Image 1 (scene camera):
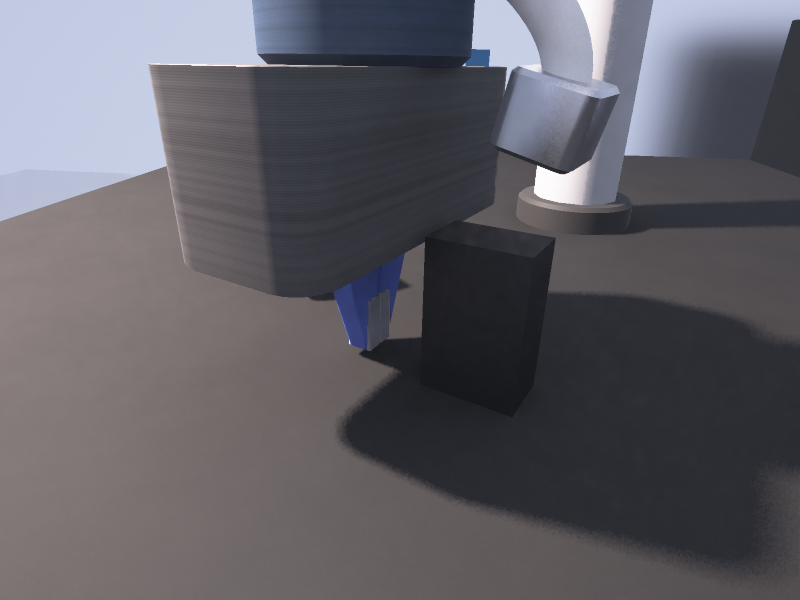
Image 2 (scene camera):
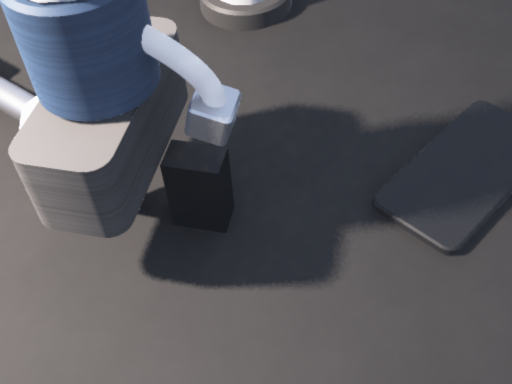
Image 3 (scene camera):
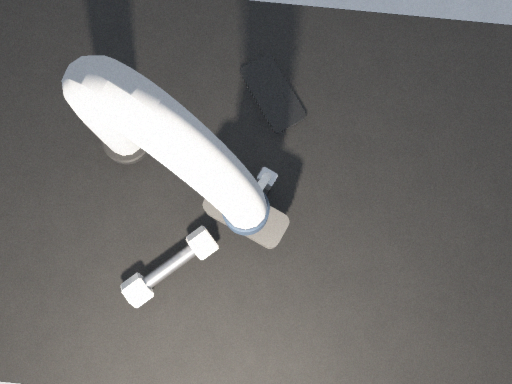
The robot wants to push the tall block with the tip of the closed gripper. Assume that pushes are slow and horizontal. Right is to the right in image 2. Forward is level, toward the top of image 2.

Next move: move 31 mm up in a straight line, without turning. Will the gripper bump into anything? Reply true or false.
false
